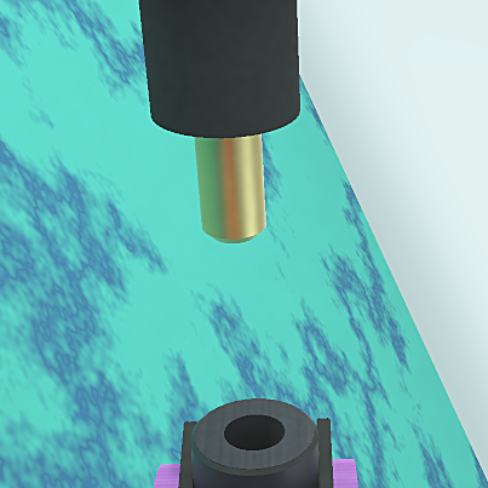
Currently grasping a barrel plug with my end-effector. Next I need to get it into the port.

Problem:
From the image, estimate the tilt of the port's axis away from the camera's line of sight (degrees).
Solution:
54
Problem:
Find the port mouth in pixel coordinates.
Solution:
(254, 432)
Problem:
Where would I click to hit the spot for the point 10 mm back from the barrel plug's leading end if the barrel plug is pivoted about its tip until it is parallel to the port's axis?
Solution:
(228, 122)
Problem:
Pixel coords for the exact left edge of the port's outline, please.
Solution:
(223, 434)
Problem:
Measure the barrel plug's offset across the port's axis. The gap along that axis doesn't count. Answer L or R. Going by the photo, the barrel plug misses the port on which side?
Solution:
L
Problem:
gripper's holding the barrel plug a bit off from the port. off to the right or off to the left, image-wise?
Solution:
to the left
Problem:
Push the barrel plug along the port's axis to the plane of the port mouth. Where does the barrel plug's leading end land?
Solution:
(245, 441)
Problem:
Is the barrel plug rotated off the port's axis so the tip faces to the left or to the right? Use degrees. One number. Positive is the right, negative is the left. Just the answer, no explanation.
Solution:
1
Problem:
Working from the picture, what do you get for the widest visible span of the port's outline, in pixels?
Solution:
61
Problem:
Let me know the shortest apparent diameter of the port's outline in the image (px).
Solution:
36
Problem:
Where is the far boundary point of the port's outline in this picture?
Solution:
(253, 415)
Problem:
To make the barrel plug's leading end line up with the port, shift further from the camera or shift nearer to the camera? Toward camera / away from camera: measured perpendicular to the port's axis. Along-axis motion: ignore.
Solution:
further
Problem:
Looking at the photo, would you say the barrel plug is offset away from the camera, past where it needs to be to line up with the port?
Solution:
No
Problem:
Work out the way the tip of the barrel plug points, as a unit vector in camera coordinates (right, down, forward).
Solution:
[-0.01, 0.85, 0.53]
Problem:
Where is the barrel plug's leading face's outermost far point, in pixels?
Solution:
(234, 224)
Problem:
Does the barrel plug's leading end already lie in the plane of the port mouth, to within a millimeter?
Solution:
no
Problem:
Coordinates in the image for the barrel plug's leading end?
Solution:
(234, 233)
